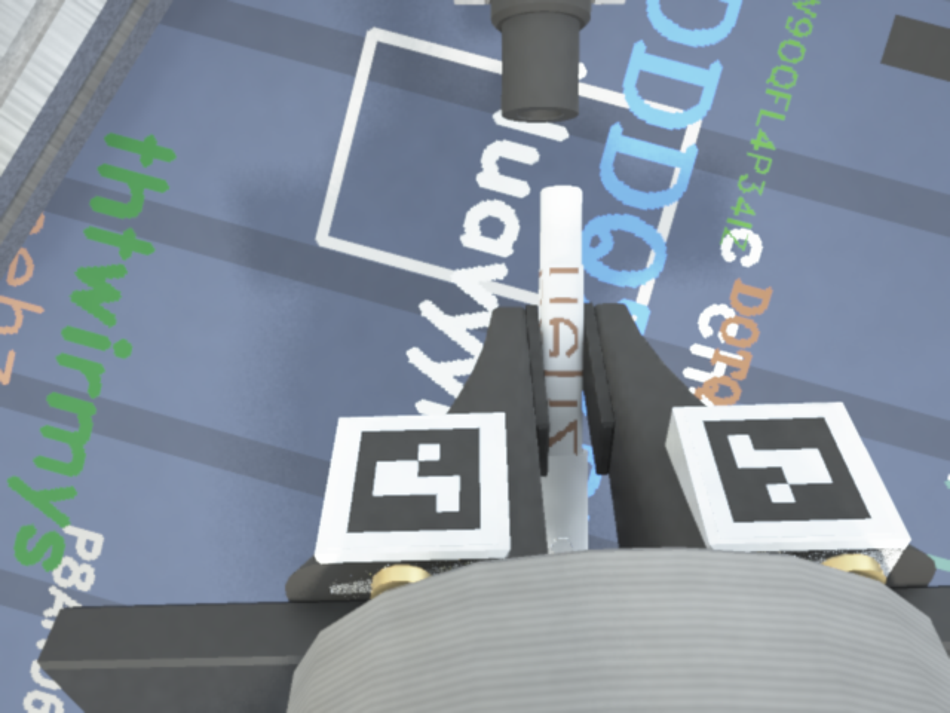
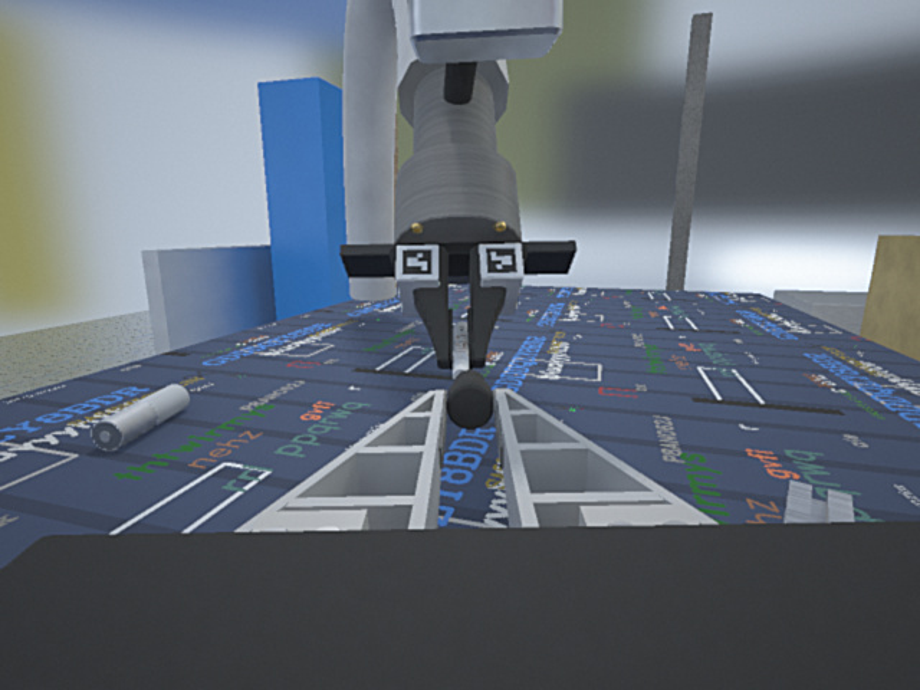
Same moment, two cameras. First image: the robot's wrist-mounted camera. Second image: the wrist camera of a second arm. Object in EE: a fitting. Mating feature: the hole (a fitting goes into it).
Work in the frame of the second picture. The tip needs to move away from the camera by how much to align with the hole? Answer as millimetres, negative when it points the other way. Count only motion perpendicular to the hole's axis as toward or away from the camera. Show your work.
The second picture: tip at (460, 376), hole at (469, 385)
The first picture: tip at (561, 190), hole at (539, 115)
Let g be the gap along the axis, d the offset away from the second picture's camera, and s the offset to the right in the second picture
s ≈ -3.1 mm
In the second picture it looks 3.3 mm out along the axis: 0.28 g - 0.96 d - 0.03 s = 3.3
In the first picture it looks 10.2 mm out along the axis: 0.98 g + 0.2 d - 0.01 s = 10.2
Solving: g = 10.4 mm, d = -0.3 mm
Answer: 0.3

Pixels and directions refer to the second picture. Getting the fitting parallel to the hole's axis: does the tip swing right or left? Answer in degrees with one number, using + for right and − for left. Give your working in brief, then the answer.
Tip at (460, 376)
50 mm back along its center line: (461, 338)
If it were straight, that would be at (461, 347)
The difference has a component of 0.0 px left
At about 2.18 px/mm, that's 0.0 / 2.18 = 0.0 mm
Its tail end leans asin(0.0 / 50) = 0° that way
Answer: 0

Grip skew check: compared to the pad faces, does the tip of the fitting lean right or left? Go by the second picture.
Left

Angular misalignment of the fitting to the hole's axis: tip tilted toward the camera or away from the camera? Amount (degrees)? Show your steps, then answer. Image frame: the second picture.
Tip at (460, 376)
50 mm back along its center line: (461, 338)
If it were straight, that would be at (461, 347)
The difference has a component of 8.8 px toward the camera
At about 2.13 px/mm, that's 8.8 / 2.13 = 4.1 mm
Its tail end leans asin(4.1 / 50) = 5° that way, so its tip points away from the camera
Answer: Away, 5°
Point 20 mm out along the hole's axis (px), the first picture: (538, 257)
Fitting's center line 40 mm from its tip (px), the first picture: (559, 468)
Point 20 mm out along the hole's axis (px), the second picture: (469, 370)
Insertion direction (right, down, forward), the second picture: [-0.02, 0.20, -0.98]
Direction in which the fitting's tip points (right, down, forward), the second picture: [-0.02, 0.28, -0.96]
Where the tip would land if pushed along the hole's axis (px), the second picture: (460, 384)
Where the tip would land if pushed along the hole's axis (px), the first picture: (562, 114)
